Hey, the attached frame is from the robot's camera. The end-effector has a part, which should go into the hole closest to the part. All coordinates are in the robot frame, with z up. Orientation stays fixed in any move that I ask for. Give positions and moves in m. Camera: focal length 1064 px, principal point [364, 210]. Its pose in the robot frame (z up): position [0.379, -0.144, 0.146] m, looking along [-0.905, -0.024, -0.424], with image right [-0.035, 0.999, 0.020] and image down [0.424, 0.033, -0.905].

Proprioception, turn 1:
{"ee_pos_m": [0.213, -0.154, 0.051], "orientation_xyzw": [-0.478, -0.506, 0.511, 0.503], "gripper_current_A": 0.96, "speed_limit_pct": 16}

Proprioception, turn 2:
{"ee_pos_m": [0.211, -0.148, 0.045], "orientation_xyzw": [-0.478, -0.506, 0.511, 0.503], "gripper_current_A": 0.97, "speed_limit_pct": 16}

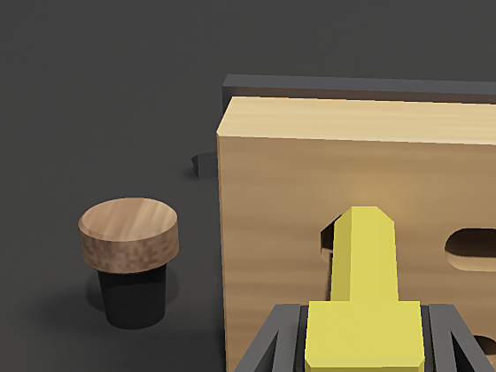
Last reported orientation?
[-0.478, -0.506, 0.511, 0.503]
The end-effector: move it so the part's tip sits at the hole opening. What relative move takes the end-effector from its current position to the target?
[0.000, -0.002, -0.004]
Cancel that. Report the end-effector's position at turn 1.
[0.213, -0.154, 0.051]
